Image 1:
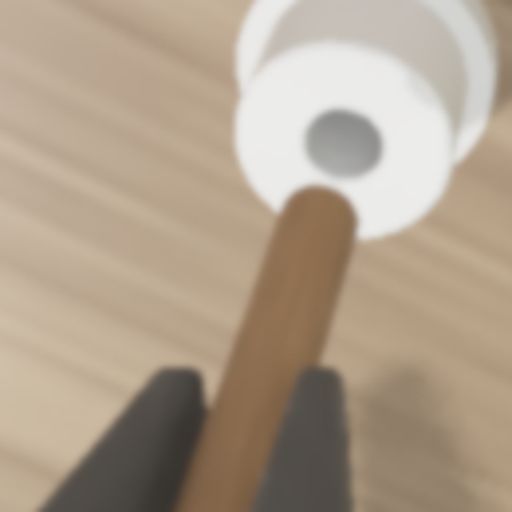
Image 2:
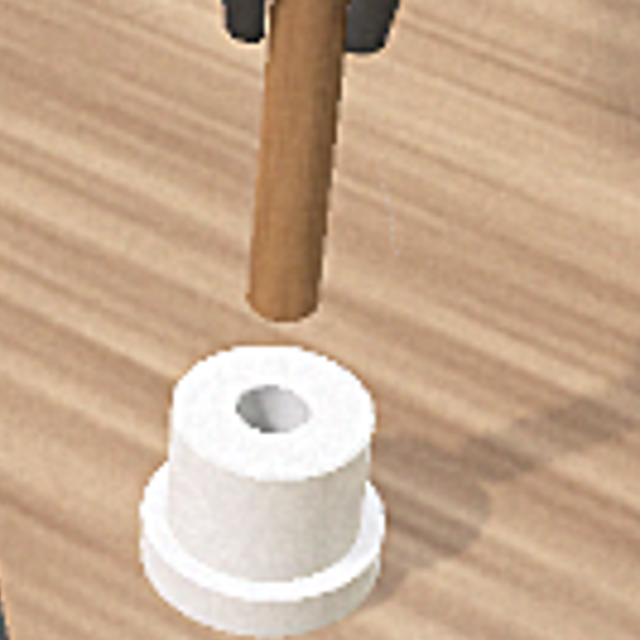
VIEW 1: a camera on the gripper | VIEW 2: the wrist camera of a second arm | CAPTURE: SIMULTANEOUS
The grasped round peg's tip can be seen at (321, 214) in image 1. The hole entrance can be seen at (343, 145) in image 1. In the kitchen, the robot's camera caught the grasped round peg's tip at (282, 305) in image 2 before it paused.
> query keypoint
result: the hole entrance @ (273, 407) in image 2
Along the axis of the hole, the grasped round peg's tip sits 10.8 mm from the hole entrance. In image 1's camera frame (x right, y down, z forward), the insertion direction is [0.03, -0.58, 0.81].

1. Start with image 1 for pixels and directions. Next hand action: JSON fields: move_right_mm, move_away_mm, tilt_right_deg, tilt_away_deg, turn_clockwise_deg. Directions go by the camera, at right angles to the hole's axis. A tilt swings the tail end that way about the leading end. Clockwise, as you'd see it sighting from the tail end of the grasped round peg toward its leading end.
{"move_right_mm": 0.1, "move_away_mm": -0.1, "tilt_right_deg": 0, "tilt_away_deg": 0, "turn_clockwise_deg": 0}
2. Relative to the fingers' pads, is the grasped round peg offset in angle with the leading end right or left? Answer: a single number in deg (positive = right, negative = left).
+2
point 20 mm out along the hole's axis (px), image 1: (302, 279)
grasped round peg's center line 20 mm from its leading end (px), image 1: (273, 364)
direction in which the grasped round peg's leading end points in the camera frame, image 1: [0.03, -0.58, 0.82]
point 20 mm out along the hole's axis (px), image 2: (292, 212)
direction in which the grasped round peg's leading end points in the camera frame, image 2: [-0.03, 0.76, 0.65]
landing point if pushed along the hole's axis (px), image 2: (272, 407)
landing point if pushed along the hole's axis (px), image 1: (342, 145)
